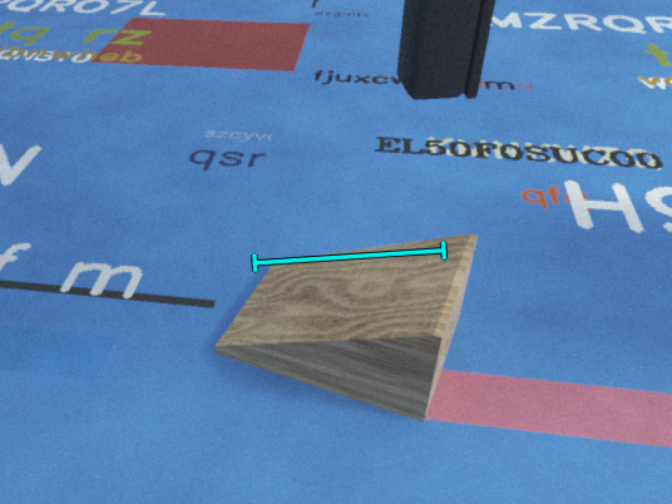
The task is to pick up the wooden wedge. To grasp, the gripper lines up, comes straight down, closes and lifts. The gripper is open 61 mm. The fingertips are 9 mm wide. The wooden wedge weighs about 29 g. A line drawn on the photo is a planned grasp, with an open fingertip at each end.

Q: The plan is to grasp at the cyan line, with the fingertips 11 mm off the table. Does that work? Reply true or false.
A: false
